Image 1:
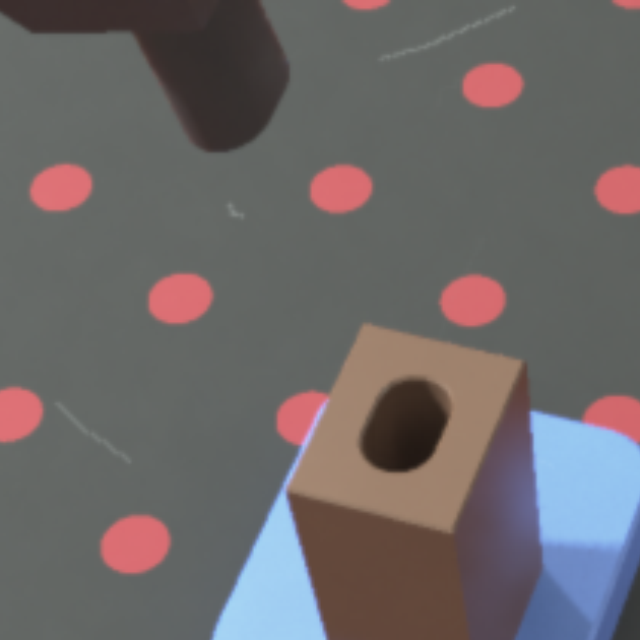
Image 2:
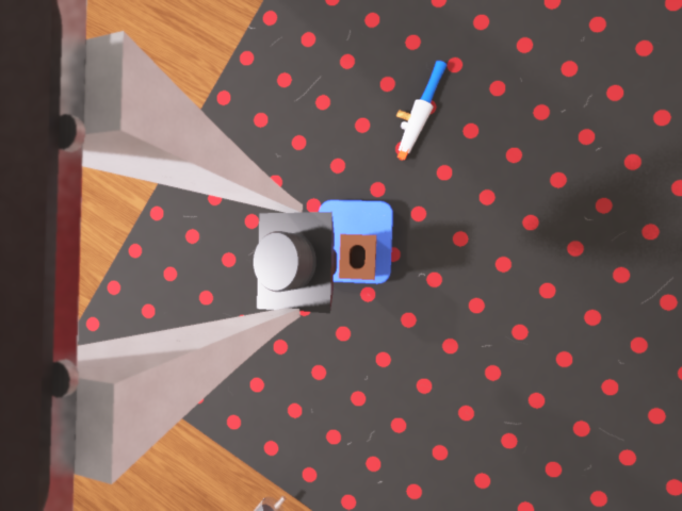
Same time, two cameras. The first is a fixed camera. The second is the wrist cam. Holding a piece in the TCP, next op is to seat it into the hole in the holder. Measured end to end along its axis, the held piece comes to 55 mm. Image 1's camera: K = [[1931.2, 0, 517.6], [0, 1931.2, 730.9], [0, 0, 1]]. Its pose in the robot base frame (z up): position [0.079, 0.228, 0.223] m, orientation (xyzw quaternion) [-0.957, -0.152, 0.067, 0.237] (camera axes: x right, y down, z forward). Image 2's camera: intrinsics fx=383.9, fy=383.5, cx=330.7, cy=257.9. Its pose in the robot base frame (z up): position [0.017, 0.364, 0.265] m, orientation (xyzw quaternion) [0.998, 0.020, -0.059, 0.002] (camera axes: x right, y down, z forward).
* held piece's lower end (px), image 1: (240, 105)
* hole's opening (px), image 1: (407, 423)
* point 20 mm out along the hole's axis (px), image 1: (389, 321)
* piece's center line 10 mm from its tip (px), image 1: (202, 27)
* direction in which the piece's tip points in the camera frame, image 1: [0.27, 0.52, 0.81]
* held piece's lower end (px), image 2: (328, 261)
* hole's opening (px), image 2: (357, 256)
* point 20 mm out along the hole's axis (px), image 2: (355, 256)
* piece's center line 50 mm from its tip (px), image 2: (281, 261)
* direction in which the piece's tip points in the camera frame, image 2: [0.34, 0.01, 0.94]
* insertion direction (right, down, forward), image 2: [0.12, 0.00, 0.99]
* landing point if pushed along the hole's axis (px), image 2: (339, 261)
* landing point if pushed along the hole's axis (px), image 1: (317, 421)
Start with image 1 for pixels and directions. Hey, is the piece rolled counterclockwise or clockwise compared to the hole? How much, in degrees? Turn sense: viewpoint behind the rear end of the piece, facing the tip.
counterclockwise, 1 degree
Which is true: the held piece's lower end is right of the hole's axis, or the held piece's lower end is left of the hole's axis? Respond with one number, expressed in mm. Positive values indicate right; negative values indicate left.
-11.3
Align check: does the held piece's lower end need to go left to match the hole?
no
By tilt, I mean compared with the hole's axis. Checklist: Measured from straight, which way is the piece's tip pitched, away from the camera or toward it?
The tip is pitched 7° toward the camera.
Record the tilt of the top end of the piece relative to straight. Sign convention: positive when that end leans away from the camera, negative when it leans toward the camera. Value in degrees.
7°
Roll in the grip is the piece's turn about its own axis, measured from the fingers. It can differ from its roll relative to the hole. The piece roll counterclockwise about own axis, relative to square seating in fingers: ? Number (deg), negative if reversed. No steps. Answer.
0
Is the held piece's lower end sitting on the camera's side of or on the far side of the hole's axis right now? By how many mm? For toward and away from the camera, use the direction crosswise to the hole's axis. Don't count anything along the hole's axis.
far side, 3.1 mm
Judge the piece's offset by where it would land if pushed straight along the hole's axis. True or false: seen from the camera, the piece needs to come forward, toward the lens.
True
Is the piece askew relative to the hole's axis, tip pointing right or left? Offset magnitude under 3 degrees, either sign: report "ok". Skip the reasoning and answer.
right
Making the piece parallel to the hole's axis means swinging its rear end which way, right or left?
right
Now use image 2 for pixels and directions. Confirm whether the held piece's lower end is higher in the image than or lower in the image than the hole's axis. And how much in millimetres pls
lower, 2.6 mm
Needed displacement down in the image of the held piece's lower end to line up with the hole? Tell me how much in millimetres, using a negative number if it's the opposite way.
-2.6
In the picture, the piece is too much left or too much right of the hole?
Too much left
